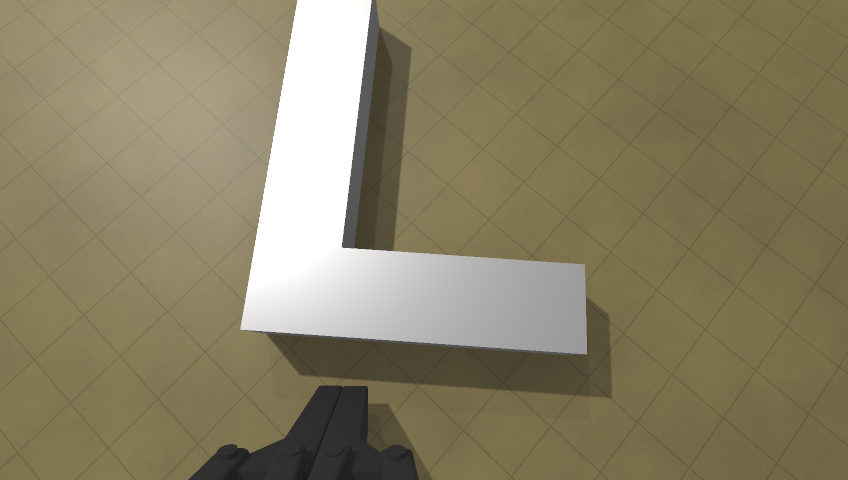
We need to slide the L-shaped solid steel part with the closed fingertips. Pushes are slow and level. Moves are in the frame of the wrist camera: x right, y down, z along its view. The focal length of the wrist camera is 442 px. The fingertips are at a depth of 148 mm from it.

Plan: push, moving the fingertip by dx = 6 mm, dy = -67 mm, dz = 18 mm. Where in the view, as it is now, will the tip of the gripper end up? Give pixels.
(367, 213)

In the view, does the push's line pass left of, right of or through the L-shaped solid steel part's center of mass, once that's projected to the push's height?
Through it

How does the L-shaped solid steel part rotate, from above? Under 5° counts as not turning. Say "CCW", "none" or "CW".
none
